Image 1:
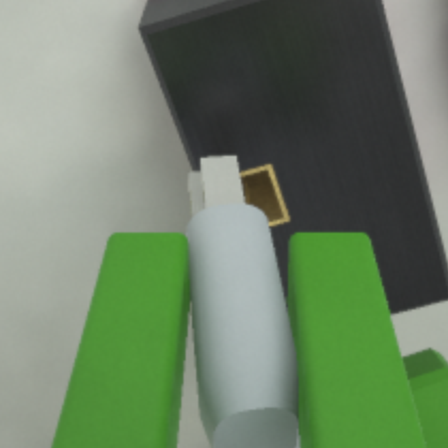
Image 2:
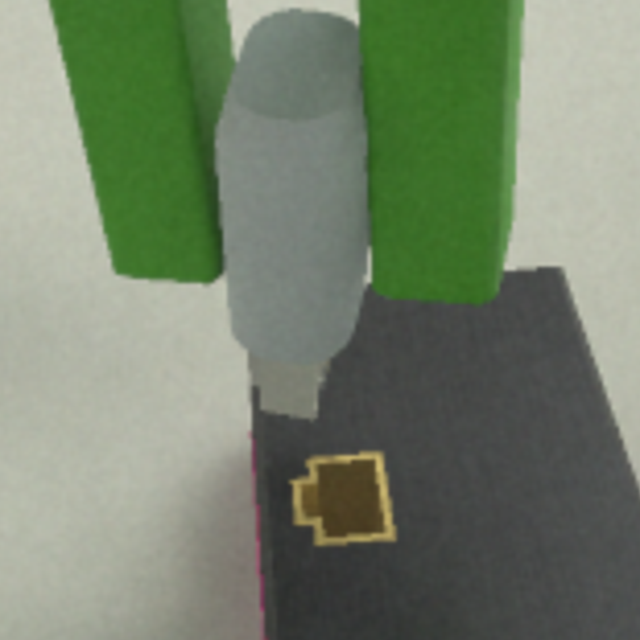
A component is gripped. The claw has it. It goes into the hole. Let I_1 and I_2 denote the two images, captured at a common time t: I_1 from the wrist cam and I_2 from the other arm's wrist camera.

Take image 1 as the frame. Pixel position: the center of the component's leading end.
(218, 179)
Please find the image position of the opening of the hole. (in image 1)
(259, 198)
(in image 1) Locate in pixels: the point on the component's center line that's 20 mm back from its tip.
(230, 263)
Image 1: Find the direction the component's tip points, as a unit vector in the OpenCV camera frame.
[-0.12, -0.53, 0.84]
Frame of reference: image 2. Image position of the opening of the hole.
(350, 497)
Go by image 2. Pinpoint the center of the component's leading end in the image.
(298, 377)
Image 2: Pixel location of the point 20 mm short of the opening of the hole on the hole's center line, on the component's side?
(344, 375)
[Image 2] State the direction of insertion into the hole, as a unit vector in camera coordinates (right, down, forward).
[0.11, 0.69, 0.72]
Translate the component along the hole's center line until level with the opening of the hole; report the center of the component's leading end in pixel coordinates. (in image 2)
(302, 430)
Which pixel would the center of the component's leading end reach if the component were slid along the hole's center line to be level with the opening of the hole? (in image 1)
(218, 154)
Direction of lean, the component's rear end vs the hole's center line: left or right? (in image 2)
Right
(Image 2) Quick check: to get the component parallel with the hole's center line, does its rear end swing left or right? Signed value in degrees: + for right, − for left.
-2.8
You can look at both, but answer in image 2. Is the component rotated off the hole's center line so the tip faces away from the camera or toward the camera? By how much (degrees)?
12.8° away
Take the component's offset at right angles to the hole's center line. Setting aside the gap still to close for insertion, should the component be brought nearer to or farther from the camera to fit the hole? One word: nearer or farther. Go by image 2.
nearer
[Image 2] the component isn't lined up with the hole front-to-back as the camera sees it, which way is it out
back, away from the camera
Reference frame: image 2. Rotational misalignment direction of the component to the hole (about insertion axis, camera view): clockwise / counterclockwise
clockwise
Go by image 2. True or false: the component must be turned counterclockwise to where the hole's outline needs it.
True
